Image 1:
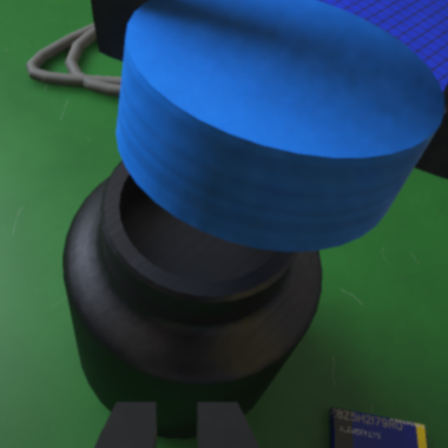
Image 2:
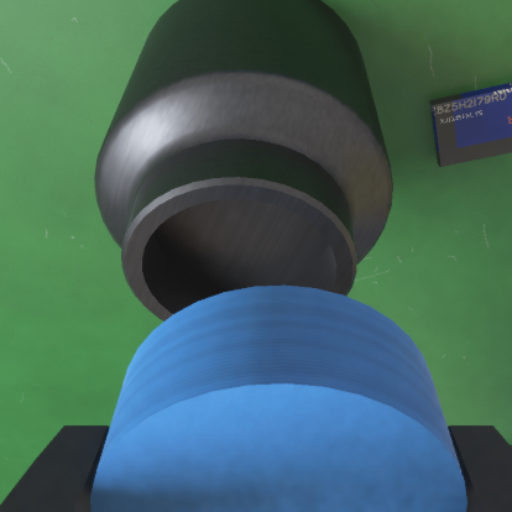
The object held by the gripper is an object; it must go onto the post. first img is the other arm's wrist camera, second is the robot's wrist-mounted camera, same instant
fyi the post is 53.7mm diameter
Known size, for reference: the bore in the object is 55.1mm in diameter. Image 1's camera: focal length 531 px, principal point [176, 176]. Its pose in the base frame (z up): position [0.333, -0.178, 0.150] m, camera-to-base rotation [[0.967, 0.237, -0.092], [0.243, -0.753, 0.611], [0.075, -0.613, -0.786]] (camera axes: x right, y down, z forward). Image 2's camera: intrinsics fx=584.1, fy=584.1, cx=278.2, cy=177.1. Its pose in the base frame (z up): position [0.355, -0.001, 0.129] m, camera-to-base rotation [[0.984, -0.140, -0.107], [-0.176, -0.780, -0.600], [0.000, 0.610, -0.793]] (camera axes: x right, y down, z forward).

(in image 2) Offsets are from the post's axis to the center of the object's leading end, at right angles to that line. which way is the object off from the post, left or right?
right

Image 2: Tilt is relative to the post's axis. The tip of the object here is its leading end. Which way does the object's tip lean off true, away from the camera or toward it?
Away

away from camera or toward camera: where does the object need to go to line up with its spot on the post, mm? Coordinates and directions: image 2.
toward camera, 2 mm

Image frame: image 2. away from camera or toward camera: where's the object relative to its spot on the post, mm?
away from camera, 2 mm
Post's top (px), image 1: [203, 205]
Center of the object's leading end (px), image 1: [255, 144]
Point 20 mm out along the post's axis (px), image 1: [213, 155]
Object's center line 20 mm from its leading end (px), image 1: [282, 60]
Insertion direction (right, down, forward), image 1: [-0.08, 0.61, 0.79]
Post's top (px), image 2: [239, 273]
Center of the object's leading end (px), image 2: [278, 408]
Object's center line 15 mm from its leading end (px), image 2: [278, 482]
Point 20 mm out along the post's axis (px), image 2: [234, 347]
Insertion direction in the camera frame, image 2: [0.00, -0.61, 0.79]
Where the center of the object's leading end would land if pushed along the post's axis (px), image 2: [278, 281]
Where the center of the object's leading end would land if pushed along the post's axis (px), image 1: [231, 226]

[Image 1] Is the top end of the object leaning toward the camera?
No

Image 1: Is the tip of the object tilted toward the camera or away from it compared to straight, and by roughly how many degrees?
Toward the camera, 10.4°
